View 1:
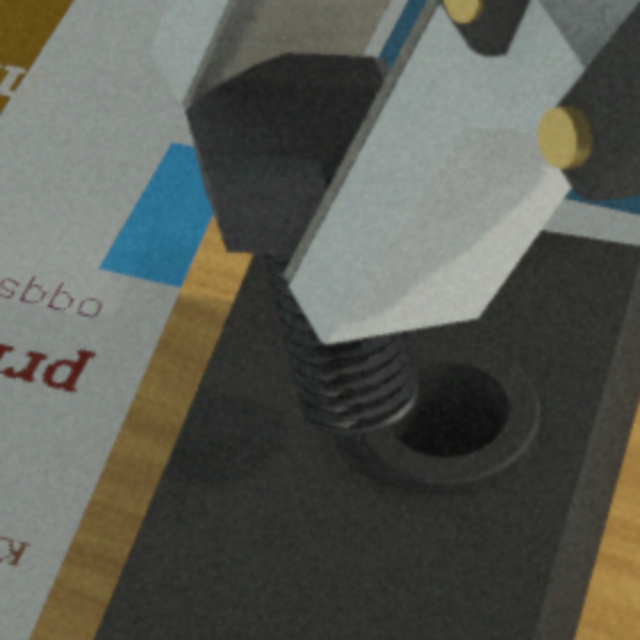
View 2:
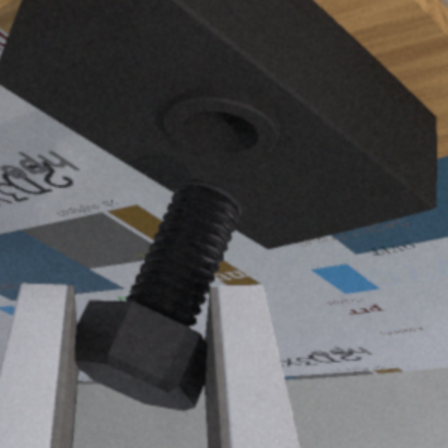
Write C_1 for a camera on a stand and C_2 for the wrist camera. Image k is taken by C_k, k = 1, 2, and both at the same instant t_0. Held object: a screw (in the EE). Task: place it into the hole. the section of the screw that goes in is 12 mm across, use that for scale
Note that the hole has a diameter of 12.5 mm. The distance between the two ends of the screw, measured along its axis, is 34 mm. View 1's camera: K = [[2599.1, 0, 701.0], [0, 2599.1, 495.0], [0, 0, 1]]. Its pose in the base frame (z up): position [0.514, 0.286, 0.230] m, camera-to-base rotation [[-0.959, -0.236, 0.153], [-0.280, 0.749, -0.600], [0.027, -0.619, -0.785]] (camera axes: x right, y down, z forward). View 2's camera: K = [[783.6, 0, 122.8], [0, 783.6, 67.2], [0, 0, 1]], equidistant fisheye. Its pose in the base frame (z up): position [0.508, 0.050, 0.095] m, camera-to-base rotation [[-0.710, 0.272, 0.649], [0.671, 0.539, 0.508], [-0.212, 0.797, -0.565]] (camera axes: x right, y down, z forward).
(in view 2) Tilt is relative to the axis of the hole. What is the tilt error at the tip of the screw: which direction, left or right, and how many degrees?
Right, 11°

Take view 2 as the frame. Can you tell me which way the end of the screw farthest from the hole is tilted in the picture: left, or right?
Left

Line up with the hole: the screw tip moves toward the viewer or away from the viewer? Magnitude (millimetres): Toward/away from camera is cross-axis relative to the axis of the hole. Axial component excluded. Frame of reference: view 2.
Toward, 9.3 mm

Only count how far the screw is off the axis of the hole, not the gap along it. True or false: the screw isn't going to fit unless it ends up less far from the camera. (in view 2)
True
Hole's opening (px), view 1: (447, 409)
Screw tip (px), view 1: (360, 400)
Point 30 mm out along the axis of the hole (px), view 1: (431, 198)
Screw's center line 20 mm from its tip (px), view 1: (324, 234)
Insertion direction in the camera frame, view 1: [-0.03, 0.62, 0.78]
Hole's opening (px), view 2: (220, 132)
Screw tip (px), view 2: (210, 198)
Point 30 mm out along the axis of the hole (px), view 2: (187, 309)
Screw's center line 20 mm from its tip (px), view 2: (164, 304)
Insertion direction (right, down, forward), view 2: [0.21, -0.80, 0.57]
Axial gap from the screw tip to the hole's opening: 7.2 mm
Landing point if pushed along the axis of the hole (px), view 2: (216, 161)
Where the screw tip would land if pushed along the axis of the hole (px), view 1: (365, 446)
